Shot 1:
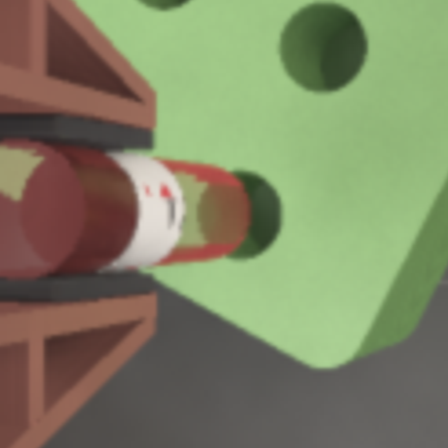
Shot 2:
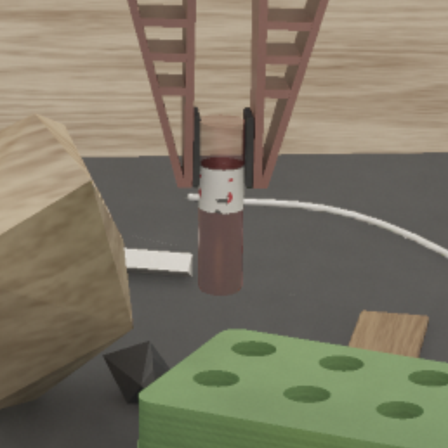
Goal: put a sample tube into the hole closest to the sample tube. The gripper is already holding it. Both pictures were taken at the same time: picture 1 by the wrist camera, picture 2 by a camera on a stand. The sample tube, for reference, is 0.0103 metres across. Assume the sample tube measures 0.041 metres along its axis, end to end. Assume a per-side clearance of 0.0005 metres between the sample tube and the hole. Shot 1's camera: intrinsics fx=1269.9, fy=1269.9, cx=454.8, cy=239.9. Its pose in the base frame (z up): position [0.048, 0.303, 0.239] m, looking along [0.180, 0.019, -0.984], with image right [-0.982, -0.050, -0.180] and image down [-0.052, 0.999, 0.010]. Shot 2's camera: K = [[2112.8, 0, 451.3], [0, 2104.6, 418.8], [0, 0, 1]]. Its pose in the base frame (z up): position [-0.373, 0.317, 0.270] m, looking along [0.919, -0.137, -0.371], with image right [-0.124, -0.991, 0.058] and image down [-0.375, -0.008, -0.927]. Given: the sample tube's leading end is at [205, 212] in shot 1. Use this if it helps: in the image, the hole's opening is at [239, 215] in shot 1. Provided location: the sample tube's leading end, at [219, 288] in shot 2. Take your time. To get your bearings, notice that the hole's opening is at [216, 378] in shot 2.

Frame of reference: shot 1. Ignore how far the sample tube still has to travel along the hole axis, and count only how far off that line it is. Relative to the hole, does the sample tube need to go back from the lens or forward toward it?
Back from the lens, 5.2 mm.

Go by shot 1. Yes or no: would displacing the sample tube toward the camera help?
No

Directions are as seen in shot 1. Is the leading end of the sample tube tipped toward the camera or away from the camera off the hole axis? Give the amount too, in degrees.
away, 2°

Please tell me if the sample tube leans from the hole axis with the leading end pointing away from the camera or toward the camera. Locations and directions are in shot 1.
away
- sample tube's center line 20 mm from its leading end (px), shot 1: [130, 211]
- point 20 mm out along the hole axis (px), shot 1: [176, 213]
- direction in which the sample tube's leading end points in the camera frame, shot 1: [0.14, -0.02, 0.99]
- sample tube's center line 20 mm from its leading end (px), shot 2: [221, 207]
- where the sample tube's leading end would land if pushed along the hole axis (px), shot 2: [218, 386]
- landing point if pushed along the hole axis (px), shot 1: [279, 215]
